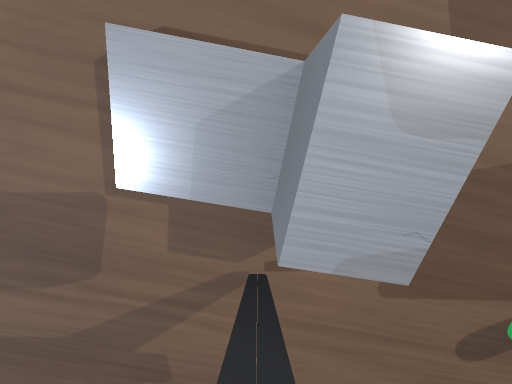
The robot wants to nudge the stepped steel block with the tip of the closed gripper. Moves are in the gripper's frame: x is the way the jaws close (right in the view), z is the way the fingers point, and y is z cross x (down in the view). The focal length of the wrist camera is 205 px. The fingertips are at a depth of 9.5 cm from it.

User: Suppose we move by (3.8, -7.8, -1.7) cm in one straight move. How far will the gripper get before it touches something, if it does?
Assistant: About 3.4 cm
